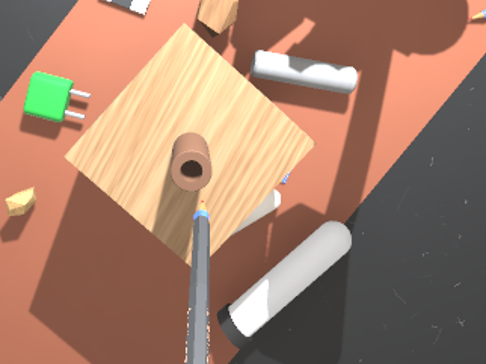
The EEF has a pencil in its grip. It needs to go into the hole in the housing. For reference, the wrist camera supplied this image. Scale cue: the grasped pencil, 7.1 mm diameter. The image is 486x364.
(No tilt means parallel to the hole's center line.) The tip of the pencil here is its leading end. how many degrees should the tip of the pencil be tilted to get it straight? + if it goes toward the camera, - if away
-10.2°

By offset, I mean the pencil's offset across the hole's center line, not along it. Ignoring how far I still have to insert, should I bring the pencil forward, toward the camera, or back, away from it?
I should bring it forward.

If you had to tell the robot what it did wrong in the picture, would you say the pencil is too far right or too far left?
I'd say it's too far right.

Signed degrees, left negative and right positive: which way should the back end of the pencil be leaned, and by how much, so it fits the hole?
+4.1°
